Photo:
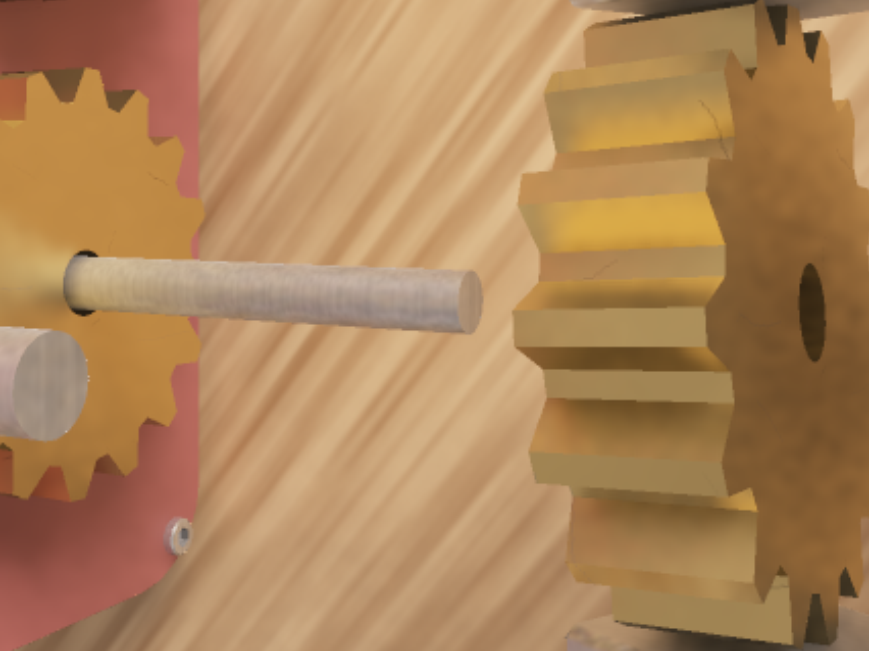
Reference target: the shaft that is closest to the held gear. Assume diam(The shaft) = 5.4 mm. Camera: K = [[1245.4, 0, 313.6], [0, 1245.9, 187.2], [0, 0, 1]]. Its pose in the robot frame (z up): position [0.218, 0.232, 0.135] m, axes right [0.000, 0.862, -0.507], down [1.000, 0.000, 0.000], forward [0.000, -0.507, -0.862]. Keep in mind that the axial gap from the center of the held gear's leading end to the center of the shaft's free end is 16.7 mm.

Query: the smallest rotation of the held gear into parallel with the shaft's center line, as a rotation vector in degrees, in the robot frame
[-5, 0, -4]
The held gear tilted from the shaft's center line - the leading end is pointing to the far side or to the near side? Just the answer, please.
far side
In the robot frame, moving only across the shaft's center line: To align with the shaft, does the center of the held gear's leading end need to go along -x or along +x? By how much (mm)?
0 mm
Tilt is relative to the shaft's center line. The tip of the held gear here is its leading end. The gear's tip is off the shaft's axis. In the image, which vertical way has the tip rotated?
Down
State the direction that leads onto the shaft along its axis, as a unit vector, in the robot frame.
[0.00, -1.00, 0.00]
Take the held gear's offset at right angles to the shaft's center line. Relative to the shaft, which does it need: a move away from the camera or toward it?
away
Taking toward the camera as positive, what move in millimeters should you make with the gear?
-6 mm
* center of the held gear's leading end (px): (649, 314)
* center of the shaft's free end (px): (470, 302)
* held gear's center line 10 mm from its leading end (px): (789, 312)
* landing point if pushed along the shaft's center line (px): (441, 304)
